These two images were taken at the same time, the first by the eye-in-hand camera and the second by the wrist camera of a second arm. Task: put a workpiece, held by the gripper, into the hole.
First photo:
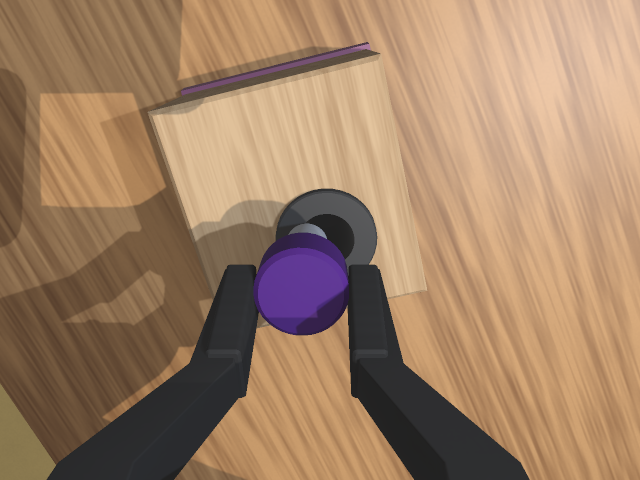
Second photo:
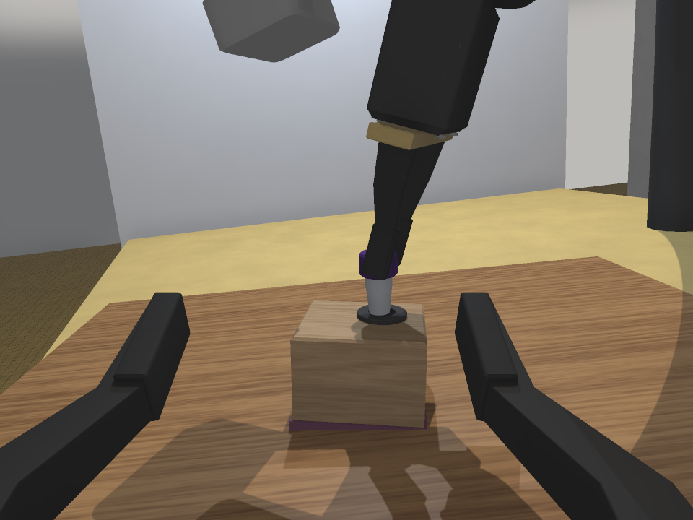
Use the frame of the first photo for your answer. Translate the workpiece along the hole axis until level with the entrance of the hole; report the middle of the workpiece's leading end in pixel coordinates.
x=307, y=241
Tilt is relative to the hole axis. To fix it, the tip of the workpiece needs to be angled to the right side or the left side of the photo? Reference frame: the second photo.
It needs to be angled to the left side.
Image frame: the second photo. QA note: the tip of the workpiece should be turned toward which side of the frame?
Left
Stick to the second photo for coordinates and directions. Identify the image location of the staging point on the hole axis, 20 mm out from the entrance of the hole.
x=382, y=272
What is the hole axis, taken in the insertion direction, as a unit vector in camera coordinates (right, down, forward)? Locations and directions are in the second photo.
[0.00, 0.97, 0.24]
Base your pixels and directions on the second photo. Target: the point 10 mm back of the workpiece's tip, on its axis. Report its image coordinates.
x=379, y=292
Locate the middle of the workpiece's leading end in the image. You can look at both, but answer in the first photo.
x=307, y=243
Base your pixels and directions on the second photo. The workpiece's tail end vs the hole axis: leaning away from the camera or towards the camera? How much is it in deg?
1 deg towards
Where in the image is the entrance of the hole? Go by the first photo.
x=326, y=240
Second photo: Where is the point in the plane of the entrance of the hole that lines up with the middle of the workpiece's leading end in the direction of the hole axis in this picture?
x=379, y=314
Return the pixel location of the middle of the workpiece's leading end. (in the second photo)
x=379, y=311
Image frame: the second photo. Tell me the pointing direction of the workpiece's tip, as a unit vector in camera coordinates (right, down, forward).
[0.04, 0.97, 0.25]
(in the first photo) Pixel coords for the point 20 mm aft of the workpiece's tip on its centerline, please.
x=303, y=274
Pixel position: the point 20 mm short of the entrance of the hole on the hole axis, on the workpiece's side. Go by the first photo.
x=328, y=274
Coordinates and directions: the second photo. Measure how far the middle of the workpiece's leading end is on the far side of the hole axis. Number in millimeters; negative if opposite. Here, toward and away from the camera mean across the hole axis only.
-5
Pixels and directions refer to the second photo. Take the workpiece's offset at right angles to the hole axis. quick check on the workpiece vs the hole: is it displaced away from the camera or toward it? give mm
toward the camera, 5 mm
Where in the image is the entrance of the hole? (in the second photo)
x=381, y=311
